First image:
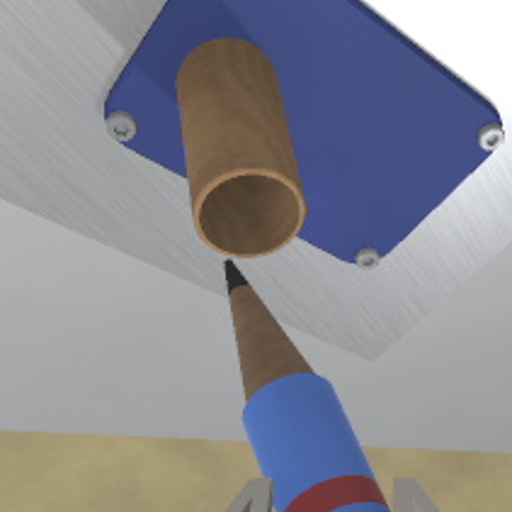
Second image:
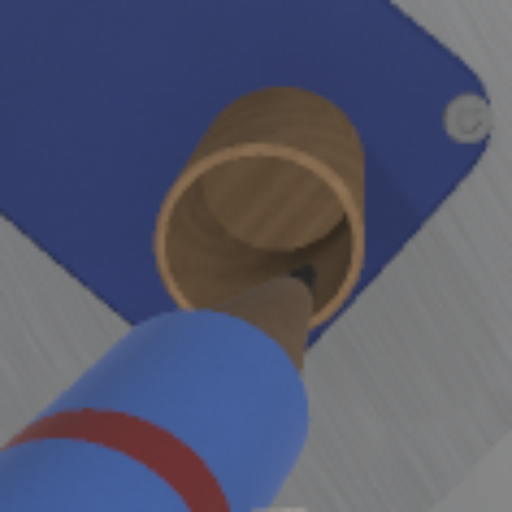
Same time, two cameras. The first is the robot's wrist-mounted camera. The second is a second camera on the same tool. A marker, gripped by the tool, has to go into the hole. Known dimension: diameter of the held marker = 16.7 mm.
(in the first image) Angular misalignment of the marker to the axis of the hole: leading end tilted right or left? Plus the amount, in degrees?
Left, 10.0 degrees
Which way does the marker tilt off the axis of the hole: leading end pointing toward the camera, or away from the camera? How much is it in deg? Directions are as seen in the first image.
Away, 1.4 degrees
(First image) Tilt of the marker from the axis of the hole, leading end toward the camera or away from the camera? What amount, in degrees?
Away, 1.4 degrees
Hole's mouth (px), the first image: (250, 216)
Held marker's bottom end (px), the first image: (227, 262)
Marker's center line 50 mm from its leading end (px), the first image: (311, 461)
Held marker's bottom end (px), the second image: (307, 272)
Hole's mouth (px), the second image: (258, 245)
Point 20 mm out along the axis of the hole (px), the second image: (243, 295)
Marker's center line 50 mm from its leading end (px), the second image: (154, 468)
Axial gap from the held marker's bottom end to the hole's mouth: 11.9 mm
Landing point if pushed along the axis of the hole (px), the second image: (312, 244)
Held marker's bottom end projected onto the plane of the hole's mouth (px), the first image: (221, 220)
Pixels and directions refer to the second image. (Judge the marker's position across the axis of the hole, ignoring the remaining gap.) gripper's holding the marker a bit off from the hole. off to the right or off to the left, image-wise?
to the right
